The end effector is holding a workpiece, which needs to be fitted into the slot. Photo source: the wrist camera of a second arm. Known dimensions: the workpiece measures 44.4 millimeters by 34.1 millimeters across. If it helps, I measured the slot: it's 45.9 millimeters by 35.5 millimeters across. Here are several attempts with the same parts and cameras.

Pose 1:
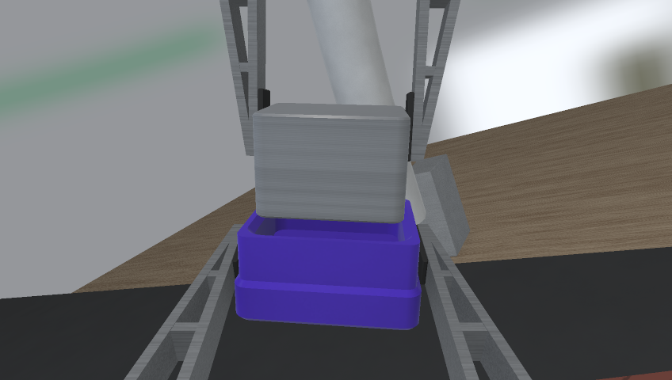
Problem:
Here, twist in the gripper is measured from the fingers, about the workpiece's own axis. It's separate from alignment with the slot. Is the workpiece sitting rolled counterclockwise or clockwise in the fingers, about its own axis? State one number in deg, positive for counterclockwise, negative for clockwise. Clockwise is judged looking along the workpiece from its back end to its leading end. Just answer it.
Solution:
0
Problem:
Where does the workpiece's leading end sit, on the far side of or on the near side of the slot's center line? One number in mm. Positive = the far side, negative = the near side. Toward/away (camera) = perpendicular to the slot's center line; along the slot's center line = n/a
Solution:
0
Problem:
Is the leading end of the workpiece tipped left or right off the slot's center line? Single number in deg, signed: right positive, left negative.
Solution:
0

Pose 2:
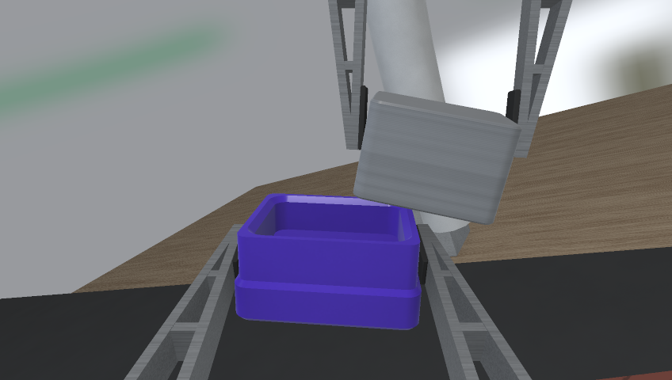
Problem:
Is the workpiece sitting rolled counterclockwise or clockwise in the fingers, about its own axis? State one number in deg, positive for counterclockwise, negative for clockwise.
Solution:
0
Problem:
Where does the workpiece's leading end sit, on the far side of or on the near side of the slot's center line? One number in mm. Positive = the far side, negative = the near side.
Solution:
10
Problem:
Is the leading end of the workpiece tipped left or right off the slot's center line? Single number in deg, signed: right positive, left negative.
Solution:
-9

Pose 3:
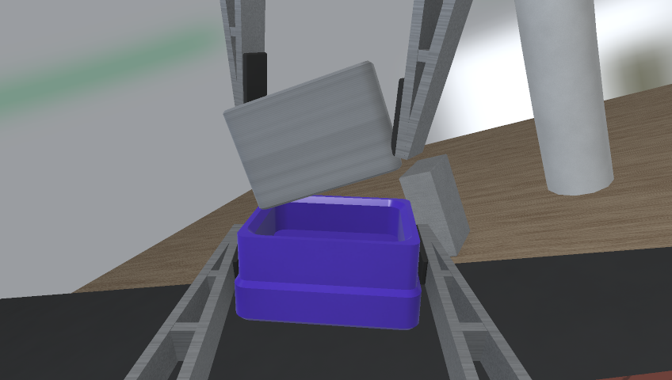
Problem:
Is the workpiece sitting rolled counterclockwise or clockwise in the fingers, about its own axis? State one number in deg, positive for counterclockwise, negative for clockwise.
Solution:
31
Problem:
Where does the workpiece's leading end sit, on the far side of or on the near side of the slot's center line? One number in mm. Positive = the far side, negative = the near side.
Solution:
0
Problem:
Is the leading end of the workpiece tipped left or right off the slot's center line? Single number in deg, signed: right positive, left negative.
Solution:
20

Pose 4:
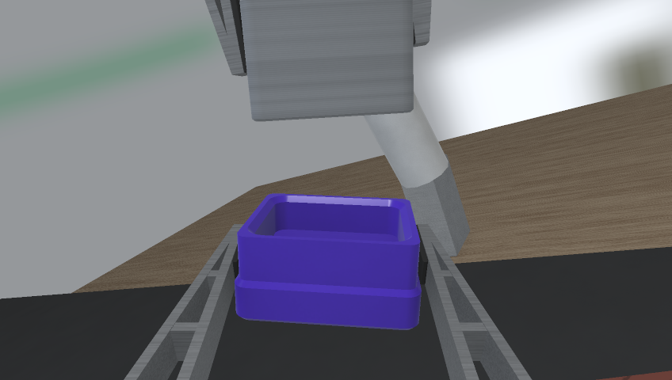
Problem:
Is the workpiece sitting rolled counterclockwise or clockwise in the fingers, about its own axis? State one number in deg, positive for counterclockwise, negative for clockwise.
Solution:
9
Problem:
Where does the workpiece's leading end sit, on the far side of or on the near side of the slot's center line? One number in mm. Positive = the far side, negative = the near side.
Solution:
-2
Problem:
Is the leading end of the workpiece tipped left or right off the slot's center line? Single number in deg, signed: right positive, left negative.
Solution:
4

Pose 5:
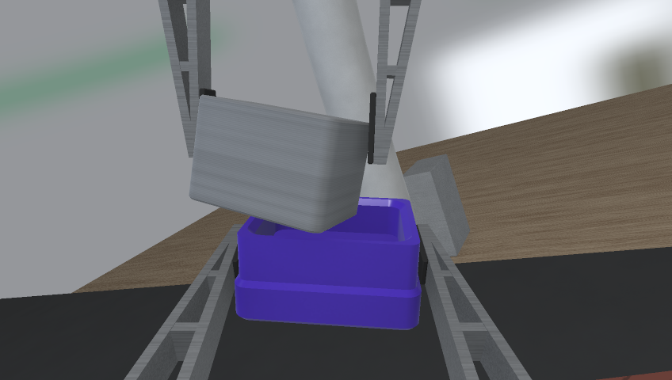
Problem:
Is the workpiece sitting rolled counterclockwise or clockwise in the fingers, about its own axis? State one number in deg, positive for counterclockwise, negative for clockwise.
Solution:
-16
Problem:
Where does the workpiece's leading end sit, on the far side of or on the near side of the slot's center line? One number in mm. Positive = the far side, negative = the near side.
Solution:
-5
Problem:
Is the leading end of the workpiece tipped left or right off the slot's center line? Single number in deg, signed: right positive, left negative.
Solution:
-9

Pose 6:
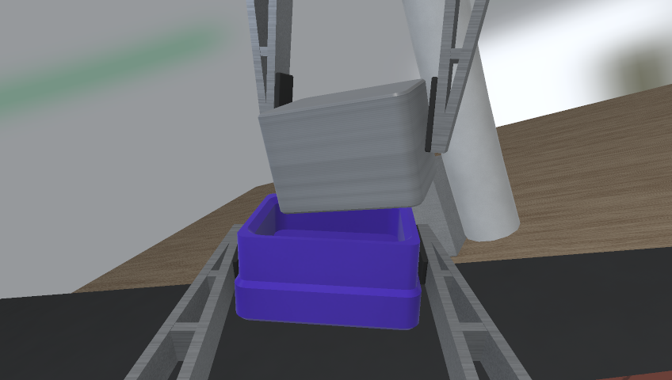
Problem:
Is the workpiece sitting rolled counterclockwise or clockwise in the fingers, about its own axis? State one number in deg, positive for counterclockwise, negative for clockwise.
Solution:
0
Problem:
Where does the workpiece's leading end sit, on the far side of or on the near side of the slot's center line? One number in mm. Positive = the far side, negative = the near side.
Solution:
-2
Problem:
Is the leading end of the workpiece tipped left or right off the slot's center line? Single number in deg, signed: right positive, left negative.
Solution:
12

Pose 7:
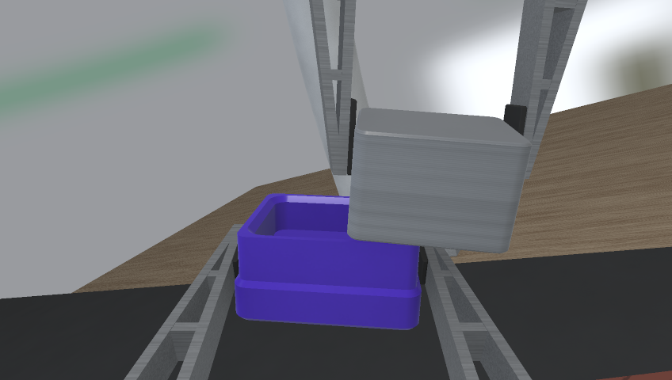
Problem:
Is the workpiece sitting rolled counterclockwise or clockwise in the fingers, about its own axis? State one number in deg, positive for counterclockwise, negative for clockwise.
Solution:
-11
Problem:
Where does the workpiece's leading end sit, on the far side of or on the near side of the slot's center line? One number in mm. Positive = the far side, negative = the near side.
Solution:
-8
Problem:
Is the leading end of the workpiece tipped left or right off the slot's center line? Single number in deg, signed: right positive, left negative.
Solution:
-3

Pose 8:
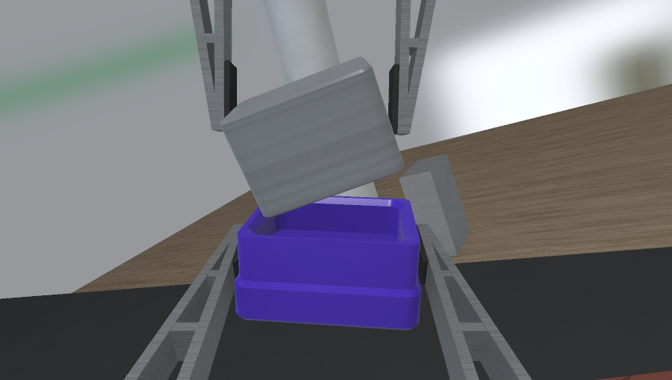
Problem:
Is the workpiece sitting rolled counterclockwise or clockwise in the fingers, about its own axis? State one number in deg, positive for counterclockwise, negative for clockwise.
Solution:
1
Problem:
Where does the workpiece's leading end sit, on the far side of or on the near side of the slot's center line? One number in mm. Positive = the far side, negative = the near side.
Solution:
0
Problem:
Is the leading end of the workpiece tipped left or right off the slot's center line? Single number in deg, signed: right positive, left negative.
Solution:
21
